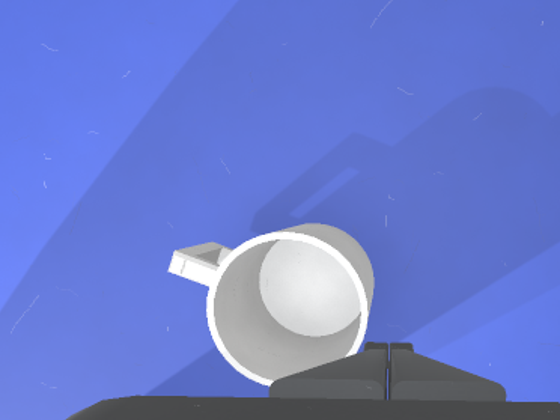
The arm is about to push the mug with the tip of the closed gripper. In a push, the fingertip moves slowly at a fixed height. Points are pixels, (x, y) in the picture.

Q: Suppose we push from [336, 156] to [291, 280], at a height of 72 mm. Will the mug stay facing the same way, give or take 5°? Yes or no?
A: Yes
